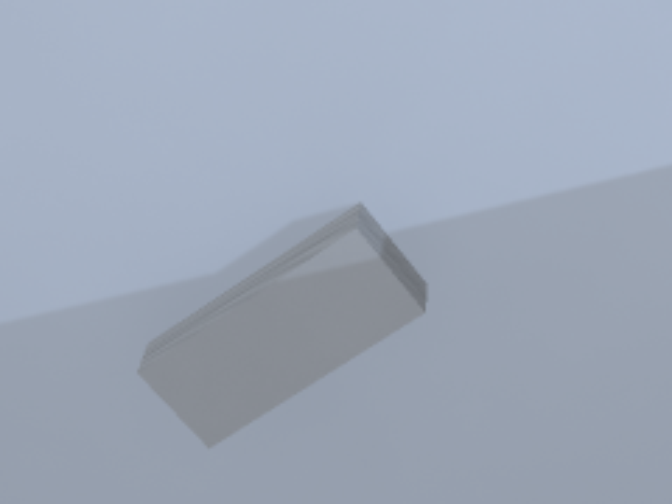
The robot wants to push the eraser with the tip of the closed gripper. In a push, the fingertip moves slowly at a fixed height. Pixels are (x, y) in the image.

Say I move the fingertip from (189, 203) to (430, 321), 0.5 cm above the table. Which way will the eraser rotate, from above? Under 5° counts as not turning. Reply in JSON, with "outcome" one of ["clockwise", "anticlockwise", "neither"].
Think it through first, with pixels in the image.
In the image, it goes mostly right.
The center of mass is at (283, 328).
The push's line passes above the center of mass.
Pushing right, above the center of mass, turns it clockwise.
Answer: {"outcome": "clockwise"}
